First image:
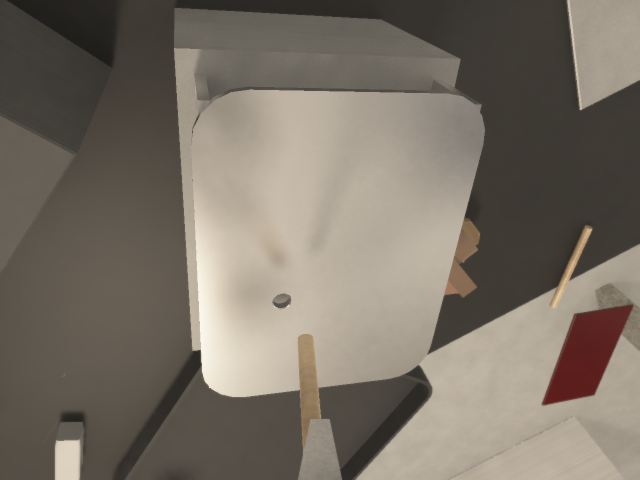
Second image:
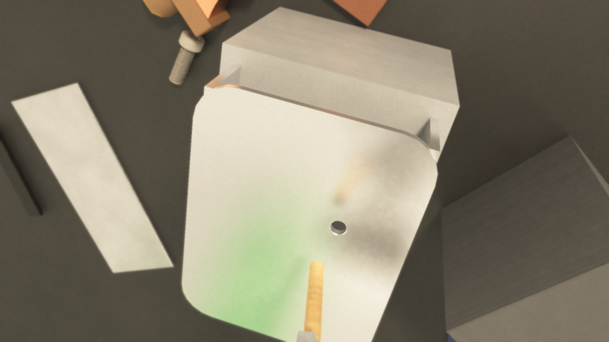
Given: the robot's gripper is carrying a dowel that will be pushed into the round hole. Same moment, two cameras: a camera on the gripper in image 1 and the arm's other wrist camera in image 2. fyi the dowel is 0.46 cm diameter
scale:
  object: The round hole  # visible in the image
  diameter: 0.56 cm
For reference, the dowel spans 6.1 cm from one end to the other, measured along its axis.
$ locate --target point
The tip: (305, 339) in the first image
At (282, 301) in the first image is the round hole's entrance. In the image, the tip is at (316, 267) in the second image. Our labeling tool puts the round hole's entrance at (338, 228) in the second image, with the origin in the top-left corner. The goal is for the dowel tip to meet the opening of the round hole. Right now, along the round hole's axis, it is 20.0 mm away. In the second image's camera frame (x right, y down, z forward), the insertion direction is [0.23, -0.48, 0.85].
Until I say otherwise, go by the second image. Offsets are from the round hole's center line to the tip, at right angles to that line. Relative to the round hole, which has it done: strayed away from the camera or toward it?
away
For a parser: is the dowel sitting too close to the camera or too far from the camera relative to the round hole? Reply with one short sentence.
It is too far from the camera.
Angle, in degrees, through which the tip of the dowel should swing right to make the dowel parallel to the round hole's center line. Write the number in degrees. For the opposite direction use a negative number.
9
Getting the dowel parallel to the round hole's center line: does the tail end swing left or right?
left
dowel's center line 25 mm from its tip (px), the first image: (310, 414)
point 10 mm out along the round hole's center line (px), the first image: (287, 322)
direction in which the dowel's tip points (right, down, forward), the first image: [-0.07, -0.54, 0.84]
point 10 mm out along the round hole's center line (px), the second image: (333, 245)
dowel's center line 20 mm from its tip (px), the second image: (313, 316)
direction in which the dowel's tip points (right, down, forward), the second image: [0.07, -0.49, 0.87]
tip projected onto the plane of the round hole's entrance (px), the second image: (328, 229)
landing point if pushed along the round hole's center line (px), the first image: (292, 295)
